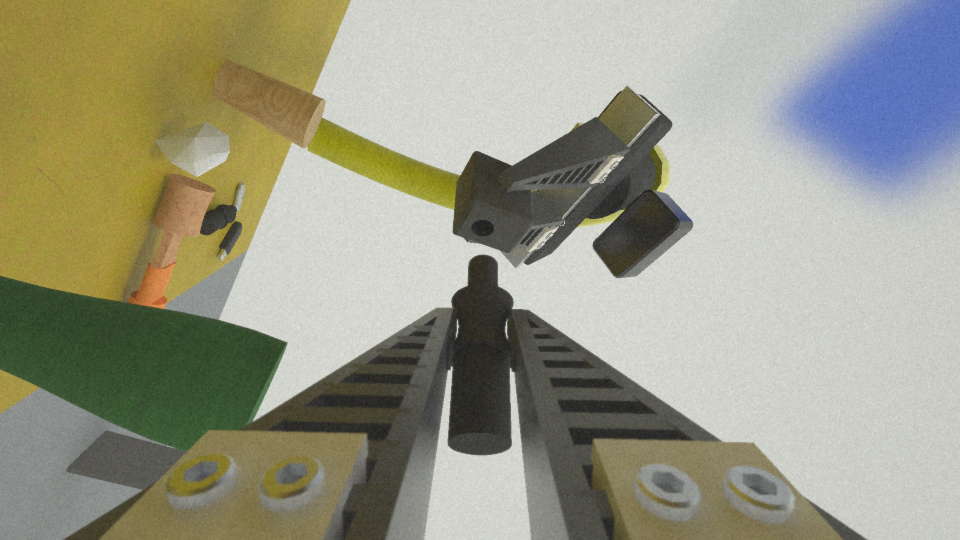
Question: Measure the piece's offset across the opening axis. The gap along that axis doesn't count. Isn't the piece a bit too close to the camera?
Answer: Yes
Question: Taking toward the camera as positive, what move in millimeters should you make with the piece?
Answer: -28.2 mm
